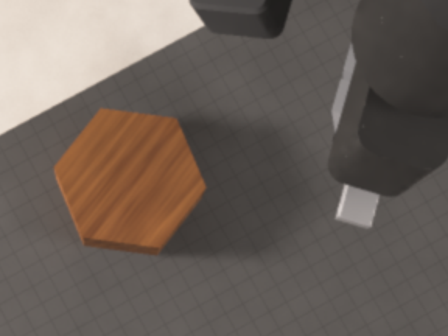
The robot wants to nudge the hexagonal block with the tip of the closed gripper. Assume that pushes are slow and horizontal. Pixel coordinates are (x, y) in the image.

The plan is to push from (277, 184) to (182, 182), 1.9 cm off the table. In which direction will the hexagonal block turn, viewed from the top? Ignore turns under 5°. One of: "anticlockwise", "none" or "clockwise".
none
